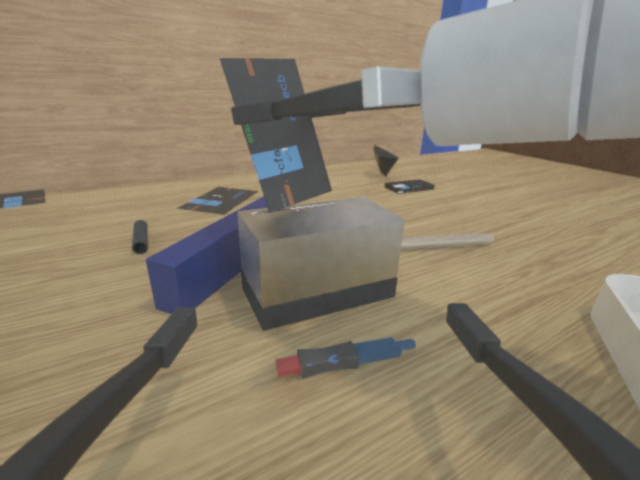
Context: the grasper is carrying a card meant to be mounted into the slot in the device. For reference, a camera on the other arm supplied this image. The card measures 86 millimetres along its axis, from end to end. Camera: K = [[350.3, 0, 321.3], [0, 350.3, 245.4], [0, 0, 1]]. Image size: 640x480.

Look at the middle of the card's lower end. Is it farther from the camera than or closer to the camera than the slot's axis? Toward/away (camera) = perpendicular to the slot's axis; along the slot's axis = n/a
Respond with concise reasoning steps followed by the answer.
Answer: Tip at [303, 201], slot at [295, 208]
Gap along the axis ≈ 2.5 mm
Pushed straight in, it lands at [303, 205]
Its miss has a component of 3.5 px farther from the camera
Scale that way ≈ 0.53 px/mm
Offset = 3.5 / 0.53 = 6.6 mm
=> farther
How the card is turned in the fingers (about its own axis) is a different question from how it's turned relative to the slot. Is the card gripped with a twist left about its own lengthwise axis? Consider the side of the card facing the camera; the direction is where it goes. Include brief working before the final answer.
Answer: Across its tip, its midline runs from [271, 212] to [330, 191]
Square in the fingers, that would run from [275, 211] to [327, 192]
So it's rolled about 7° left
=> yes
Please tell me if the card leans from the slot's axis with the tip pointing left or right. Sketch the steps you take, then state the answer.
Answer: Tip at [303, 201]
50 mm back along its center line: [279, 120]
If it were straight, that would be at [304, 116]
The difference has a component of 25.7 px left
At about 1.72 px/mm, that's 25.7 / 1.72 = 14.9 mm
Its tail end leans asin(14.9 / 50) = 17° that way, so its tip points right
=> right
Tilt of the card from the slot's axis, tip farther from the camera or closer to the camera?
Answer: closer
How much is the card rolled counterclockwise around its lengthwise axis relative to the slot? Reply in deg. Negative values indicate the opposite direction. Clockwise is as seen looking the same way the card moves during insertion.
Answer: 21
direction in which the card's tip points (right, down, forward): [0.28, 0.94, 0.19]
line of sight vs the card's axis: 87 degrees
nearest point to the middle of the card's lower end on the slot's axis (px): [295, 204]
